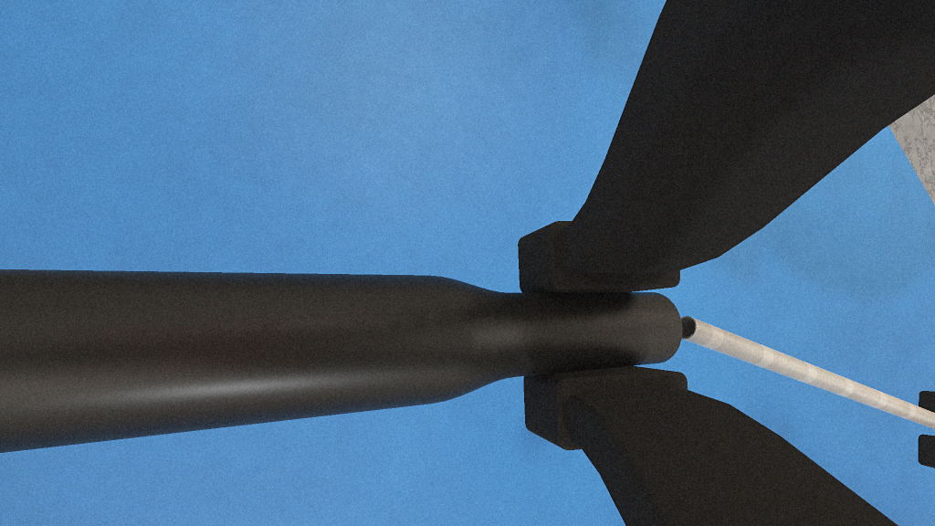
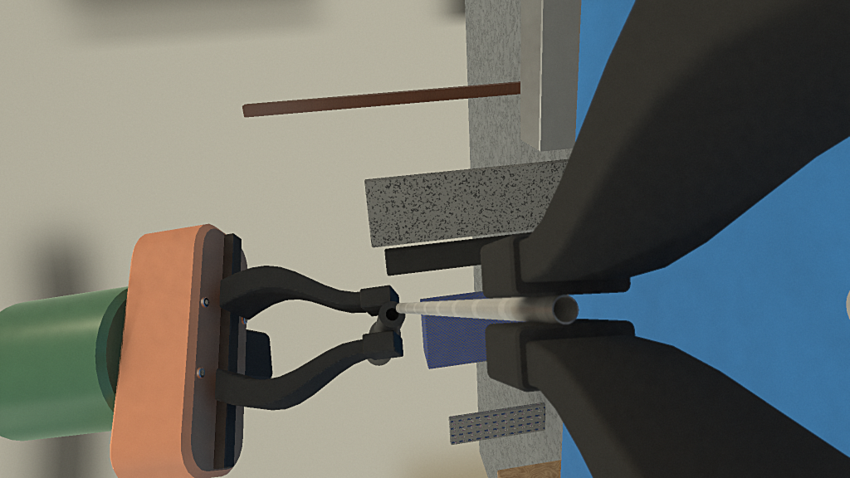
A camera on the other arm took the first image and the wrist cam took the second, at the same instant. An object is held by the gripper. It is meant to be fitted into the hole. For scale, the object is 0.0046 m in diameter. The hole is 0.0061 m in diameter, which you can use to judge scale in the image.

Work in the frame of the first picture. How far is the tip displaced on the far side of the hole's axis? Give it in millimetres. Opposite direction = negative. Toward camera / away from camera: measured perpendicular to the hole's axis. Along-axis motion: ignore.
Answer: 3
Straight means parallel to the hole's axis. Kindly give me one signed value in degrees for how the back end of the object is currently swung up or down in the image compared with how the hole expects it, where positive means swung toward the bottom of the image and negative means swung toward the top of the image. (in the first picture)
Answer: +15°
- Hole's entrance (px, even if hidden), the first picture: (652, 327)
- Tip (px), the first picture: (685, 327)
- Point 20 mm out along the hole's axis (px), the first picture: (723, 324)
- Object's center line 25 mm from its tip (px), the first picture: (758, 354)
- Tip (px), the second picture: (400, 308)
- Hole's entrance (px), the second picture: (392, 314)
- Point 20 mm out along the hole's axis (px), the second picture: (396, 302)
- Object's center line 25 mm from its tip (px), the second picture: (411, 308)
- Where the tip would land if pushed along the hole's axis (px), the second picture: (398, 314)
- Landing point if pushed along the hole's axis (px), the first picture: (641, 329)
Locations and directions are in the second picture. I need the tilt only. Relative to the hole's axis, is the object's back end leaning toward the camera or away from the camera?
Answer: Toward
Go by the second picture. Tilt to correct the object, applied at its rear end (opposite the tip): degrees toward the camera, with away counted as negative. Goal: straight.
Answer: -13°
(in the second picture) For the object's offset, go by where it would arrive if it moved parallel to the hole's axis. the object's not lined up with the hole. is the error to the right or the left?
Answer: to the right
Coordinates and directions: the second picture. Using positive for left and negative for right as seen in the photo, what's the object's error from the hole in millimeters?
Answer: -3 mm
